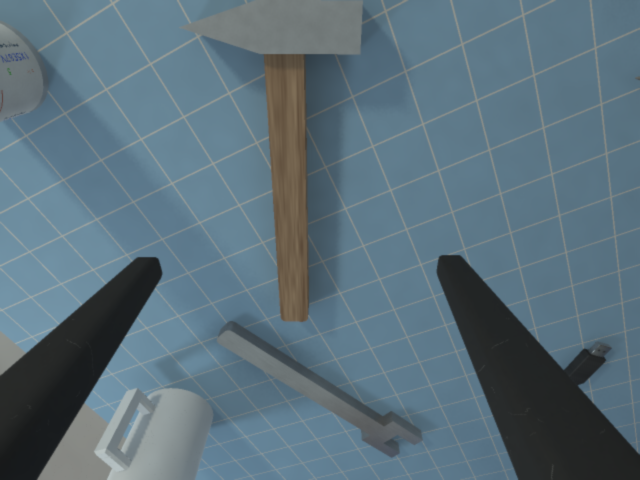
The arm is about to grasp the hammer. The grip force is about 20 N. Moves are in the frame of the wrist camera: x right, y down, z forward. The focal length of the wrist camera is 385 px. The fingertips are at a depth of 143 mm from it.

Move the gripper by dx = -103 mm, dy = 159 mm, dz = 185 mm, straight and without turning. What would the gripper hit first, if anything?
The mug
